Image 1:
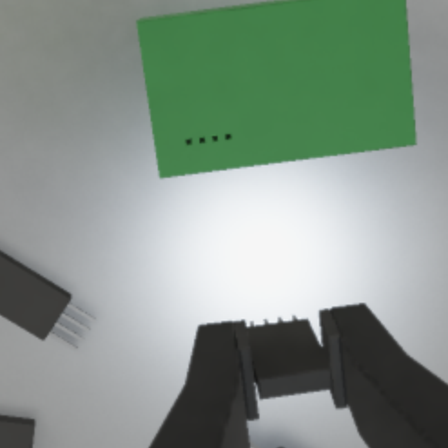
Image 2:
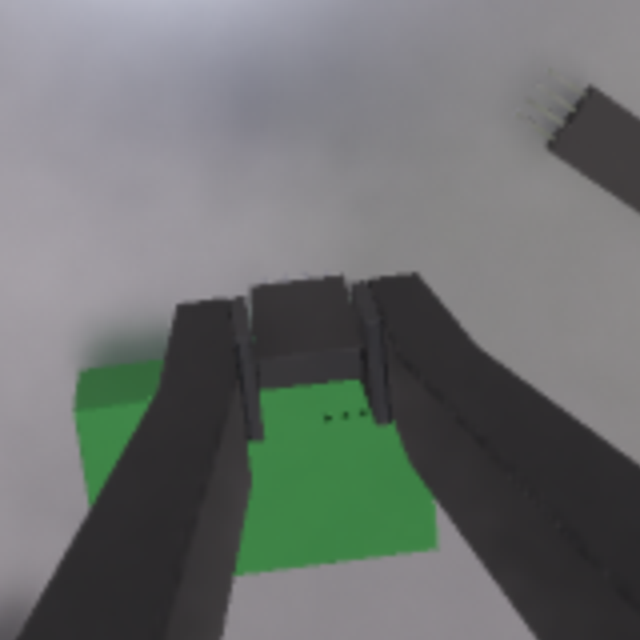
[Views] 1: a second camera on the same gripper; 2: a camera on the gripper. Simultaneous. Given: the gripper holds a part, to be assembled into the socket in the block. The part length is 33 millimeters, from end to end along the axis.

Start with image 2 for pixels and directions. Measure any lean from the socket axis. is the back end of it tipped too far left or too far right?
left
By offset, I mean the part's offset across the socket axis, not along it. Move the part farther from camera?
Yes
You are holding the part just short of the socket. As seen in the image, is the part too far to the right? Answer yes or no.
No
